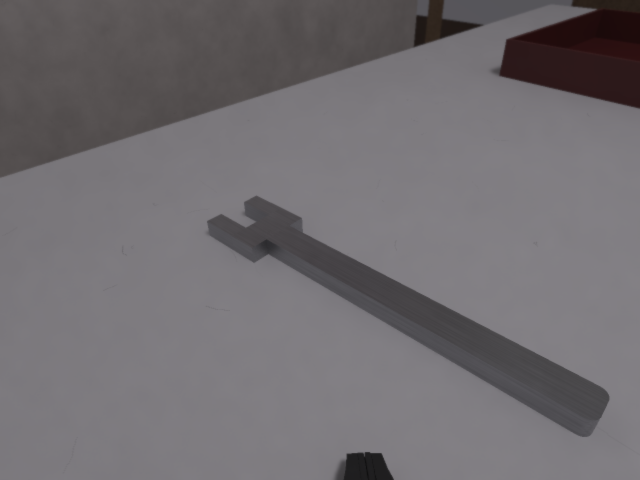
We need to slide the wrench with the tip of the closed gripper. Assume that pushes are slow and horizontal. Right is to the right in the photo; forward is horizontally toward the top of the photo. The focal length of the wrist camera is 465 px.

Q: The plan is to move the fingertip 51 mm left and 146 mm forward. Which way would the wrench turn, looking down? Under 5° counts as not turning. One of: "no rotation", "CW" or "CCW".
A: CW

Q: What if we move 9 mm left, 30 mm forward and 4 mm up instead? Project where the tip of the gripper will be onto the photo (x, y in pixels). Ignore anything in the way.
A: (332, 369)

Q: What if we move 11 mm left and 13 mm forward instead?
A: (325, 422)

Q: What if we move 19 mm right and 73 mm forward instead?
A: (394, 292)
